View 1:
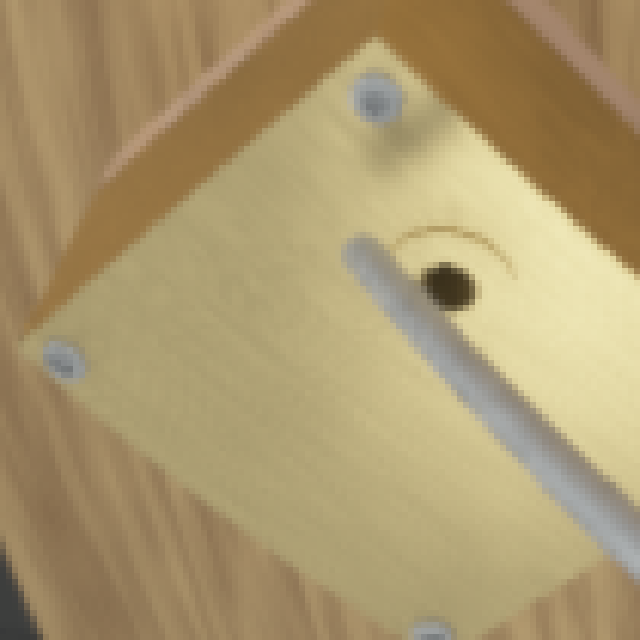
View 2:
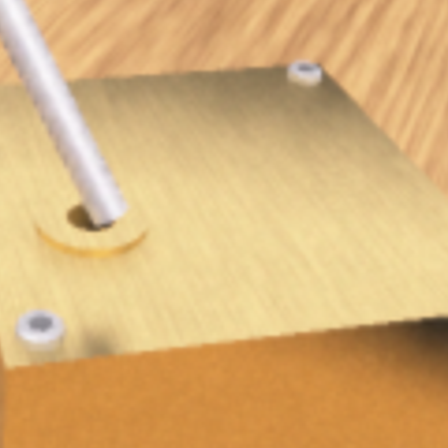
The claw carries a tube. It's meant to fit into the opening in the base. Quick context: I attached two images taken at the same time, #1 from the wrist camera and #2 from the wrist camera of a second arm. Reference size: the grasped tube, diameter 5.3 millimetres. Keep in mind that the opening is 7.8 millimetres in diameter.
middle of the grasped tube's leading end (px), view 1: x=361, y=252
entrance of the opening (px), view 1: x=448, y=288
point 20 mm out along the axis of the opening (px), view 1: x=437, y=388
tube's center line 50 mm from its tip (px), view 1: x=594, y=501
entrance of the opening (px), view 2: x=91, y=216
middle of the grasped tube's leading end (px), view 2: x=110, y=215
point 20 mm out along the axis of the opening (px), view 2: x=97, y=99
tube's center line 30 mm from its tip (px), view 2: x=13, y=21
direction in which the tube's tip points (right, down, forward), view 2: [0.44, 0.89, 0.12]
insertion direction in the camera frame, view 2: [-0.04, 0.92, 0.38]
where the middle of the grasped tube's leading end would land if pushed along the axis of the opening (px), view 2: x=107, y=272
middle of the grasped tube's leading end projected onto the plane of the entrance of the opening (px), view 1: x=371, y=209
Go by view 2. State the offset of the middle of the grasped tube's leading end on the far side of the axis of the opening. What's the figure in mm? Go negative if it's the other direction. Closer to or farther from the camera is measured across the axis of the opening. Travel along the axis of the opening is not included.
-14.1
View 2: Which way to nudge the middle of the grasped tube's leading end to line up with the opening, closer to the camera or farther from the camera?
farther
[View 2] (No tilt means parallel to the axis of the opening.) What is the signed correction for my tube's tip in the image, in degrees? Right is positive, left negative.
-29°
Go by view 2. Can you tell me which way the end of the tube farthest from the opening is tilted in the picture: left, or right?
Left
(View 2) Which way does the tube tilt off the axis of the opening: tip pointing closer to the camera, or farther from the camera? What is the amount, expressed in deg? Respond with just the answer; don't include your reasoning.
closer, 14 deg
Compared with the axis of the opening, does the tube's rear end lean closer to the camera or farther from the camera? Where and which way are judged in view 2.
farther
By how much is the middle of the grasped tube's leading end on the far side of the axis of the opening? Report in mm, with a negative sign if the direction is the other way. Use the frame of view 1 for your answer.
-9.1
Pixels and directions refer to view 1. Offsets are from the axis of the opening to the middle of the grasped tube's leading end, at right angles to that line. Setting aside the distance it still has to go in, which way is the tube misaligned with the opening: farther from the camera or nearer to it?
Nearer
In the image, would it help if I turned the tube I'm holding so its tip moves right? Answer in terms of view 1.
Yes
